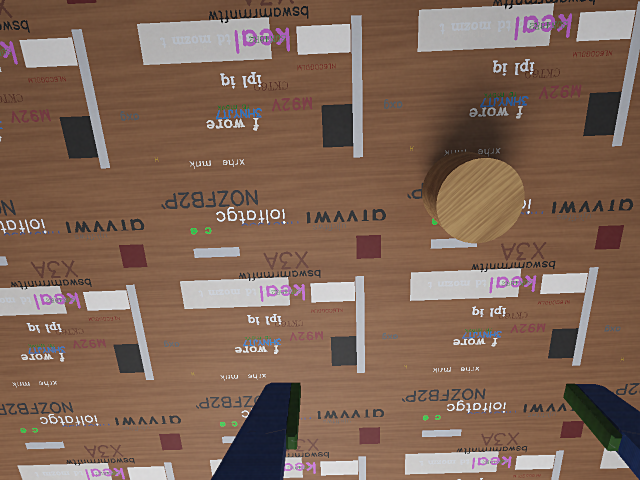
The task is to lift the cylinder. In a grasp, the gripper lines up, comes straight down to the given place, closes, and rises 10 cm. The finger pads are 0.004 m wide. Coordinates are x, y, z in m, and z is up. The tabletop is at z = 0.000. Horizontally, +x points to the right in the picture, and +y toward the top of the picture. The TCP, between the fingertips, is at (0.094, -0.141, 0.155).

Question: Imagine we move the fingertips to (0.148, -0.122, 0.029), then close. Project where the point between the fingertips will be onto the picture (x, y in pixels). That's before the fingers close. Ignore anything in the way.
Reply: (474, 200)

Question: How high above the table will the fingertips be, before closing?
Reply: 0.029 m

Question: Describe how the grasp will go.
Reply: It's held firmly, and lifts cleanly.

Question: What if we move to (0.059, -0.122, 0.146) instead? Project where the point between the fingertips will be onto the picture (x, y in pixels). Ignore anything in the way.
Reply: (295, 302)

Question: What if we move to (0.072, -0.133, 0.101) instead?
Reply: (336, 272)

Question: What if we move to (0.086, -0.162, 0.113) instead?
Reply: (374, 360)

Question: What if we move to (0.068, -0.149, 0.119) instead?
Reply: (326, 337)

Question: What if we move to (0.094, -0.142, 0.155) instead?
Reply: (431, 392)

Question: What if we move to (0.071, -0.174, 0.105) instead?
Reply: (333, 372)
